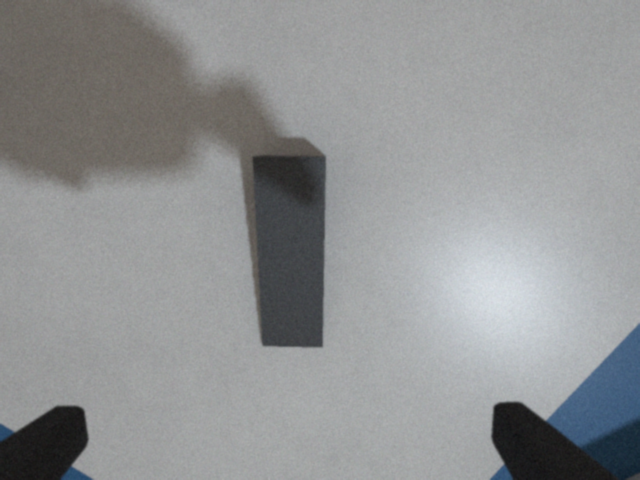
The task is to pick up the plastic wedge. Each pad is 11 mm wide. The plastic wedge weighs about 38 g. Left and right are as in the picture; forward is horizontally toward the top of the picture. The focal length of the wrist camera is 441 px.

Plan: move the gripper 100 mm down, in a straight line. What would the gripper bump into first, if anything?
Nothing

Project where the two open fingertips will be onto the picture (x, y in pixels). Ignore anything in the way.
[204, 287] and [410, 284]
